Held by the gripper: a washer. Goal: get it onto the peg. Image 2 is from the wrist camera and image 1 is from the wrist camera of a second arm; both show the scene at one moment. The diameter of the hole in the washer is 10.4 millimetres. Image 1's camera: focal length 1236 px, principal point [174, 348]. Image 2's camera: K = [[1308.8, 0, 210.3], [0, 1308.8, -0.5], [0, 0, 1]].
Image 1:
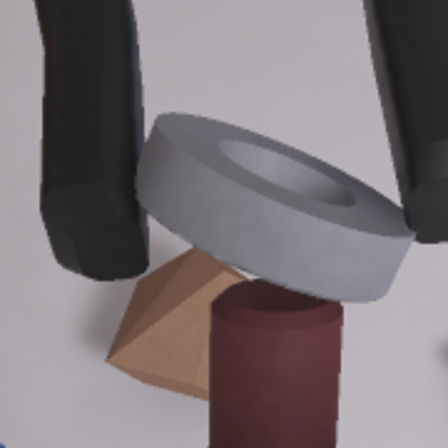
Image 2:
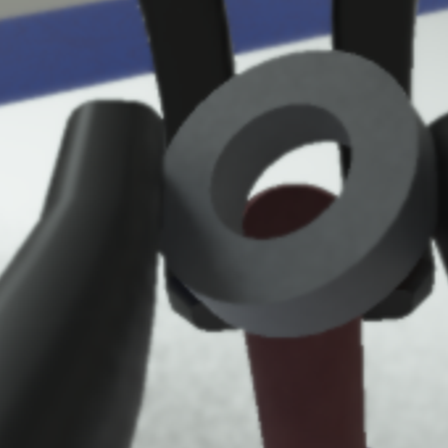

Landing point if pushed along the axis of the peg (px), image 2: [312, 237]
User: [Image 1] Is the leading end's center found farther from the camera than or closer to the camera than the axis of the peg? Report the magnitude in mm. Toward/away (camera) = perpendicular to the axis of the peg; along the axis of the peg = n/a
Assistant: 0.6 mm farther
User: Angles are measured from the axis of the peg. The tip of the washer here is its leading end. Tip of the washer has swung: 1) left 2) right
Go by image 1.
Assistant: 1
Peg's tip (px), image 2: [293, 230]
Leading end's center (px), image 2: [310, 206]
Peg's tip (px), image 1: [276, 294]
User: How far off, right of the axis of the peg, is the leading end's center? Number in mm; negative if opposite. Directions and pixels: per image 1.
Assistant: -1.4
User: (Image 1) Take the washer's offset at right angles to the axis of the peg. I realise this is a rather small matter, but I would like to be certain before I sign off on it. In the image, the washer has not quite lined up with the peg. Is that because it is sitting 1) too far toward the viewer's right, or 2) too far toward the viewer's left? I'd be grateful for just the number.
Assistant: 2
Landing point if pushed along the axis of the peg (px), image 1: [257, 291]
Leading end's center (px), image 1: [258, 237]
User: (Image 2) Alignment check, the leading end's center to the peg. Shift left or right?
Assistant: Left
